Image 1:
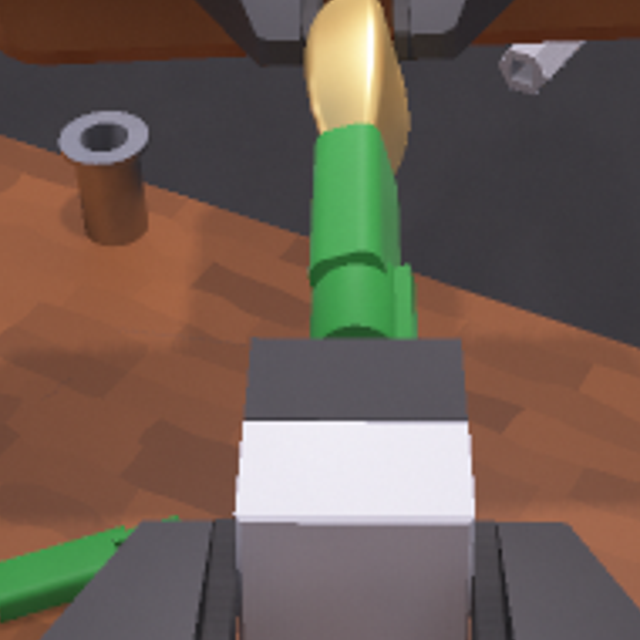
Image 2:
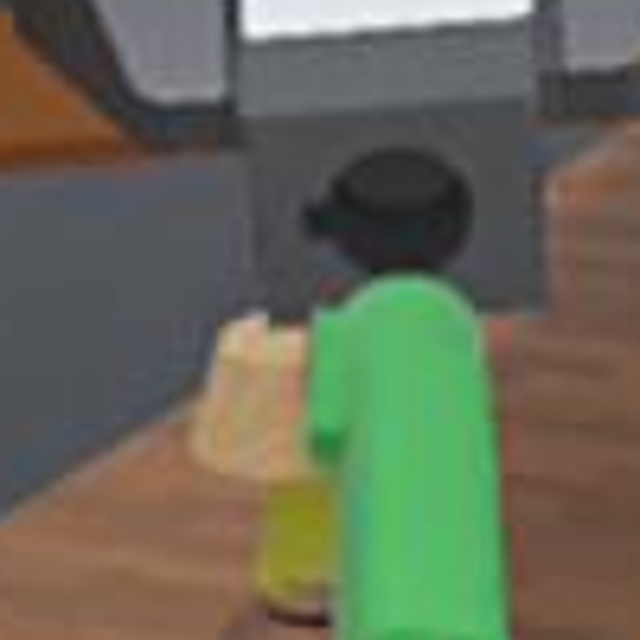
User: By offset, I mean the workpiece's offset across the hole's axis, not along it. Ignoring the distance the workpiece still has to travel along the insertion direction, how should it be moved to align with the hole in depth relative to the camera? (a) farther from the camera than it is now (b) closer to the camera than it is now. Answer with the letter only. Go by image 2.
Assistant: b
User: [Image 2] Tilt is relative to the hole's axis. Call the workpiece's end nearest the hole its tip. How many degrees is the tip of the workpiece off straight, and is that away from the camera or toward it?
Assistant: 2°, toward the camera
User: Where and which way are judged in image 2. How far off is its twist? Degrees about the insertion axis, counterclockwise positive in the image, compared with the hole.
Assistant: -16
